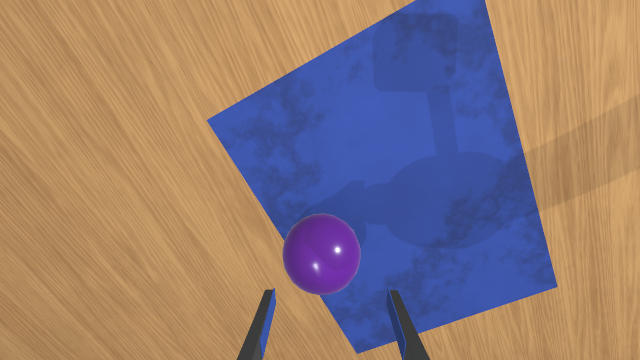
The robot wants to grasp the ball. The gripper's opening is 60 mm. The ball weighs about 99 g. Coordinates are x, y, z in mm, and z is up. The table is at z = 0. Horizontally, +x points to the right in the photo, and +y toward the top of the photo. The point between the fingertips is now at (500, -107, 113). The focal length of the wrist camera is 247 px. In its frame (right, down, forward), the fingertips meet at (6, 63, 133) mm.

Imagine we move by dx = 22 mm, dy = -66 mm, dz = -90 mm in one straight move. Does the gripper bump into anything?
Yes
